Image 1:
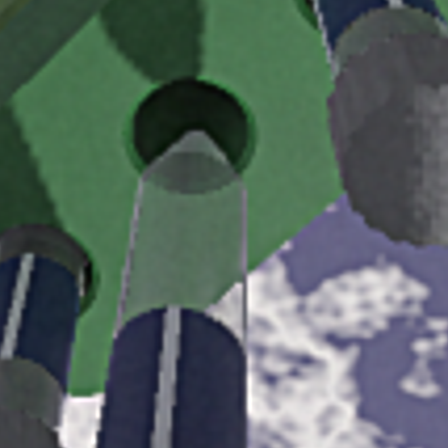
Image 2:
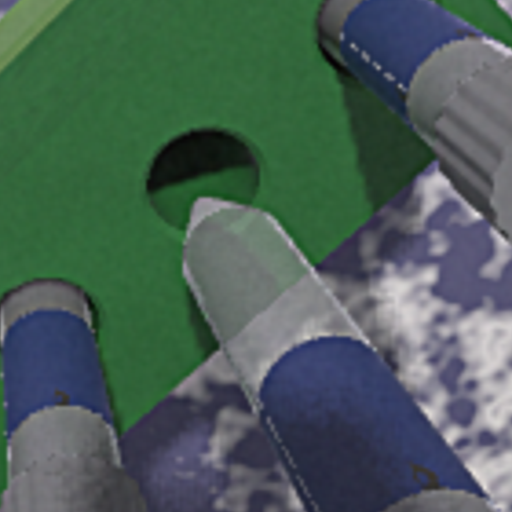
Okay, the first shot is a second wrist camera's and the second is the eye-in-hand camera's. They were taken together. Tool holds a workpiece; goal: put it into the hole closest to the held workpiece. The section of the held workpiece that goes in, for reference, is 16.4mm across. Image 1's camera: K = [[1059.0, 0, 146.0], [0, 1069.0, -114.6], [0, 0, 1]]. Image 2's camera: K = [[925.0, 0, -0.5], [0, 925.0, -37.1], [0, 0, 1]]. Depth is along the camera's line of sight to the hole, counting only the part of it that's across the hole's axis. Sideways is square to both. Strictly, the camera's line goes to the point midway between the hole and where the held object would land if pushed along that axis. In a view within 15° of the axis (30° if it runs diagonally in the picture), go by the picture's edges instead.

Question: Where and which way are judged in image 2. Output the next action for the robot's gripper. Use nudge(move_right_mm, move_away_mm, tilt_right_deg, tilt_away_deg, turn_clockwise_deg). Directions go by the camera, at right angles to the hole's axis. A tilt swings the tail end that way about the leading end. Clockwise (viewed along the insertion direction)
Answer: nudge(1.8, -1.0, -4, 0, 0)
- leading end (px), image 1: (197, 141)
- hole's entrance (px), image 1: (189, 136)
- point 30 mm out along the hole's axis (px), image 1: (189, 254)
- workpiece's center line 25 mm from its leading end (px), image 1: (188, 245)
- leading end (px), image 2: (204, 208)
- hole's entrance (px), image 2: (205, 186)
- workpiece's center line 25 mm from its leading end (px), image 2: (259, 294)
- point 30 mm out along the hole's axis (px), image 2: (260, 292)
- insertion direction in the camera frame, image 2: [-0.04, -0.26, 0.96]
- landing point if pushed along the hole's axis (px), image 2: (198, 195)
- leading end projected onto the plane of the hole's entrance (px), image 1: (196, 127)
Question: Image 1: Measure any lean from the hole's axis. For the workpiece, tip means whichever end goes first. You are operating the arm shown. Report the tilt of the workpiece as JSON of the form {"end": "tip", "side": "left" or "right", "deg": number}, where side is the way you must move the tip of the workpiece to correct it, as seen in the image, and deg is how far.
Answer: {"end": "tip", "side": "left", "deg": 3}
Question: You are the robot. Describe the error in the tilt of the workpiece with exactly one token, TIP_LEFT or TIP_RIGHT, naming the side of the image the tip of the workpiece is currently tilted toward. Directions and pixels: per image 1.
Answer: TIP_RIGHT
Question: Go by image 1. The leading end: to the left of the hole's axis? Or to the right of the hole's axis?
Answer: right
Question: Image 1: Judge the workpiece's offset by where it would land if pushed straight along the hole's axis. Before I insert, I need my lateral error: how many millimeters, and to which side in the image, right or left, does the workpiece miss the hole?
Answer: 1.2 mm, right
